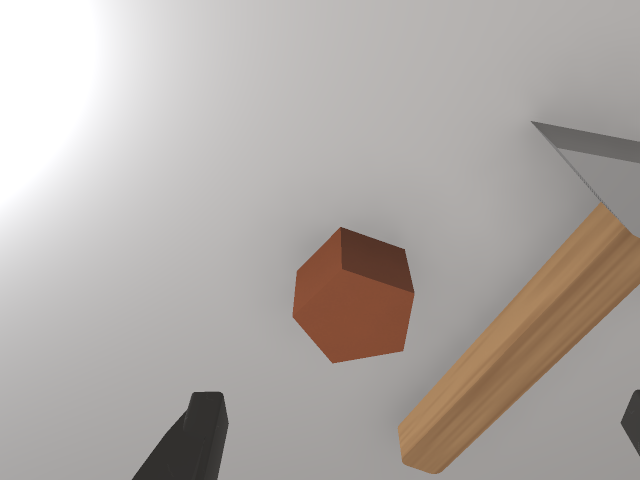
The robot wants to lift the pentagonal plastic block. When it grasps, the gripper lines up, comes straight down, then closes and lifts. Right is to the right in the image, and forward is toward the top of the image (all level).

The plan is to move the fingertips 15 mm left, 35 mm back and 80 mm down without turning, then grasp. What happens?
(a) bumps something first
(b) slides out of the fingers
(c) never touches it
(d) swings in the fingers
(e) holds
e
